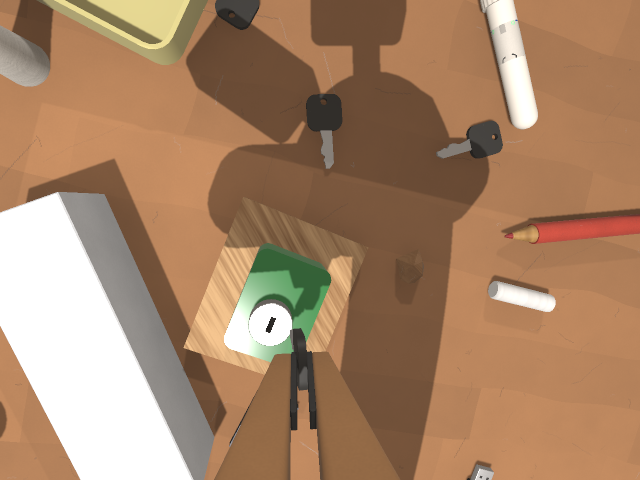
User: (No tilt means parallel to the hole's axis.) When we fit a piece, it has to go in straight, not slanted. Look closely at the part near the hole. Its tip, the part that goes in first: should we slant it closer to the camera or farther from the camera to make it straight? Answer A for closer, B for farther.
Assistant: A

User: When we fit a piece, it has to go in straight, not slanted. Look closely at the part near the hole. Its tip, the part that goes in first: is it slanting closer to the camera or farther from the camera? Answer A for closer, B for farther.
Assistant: B

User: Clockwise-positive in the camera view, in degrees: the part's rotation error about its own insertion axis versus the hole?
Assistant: -24°

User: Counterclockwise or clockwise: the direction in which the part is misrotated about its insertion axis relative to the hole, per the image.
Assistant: counterclockwise

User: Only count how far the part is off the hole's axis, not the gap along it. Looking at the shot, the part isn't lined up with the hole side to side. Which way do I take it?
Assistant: Left

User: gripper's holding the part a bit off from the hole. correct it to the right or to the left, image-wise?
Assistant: to the left

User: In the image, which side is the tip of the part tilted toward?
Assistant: Left

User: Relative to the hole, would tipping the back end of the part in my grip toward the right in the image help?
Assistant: No

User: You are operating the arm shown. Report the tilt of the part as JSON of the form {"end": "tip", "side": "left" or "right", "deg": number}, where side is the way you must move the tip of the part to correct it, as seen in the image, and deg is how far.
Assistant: {"end": "tip", "side": "right", "deg": 3}

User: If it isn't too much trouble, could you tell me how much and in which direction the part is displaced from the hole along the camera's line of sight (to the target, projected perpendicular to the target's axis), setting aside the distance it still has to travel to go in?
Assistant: 3.9 mm away from the camera

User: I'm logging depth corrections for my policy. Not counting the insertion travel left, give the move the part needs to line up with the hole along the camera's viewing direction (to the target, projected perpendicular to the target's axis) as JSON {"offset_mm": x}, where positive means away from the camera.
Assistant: {"offset_mm": -3.9}

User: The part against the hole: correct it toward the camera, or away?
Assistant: toward the camera
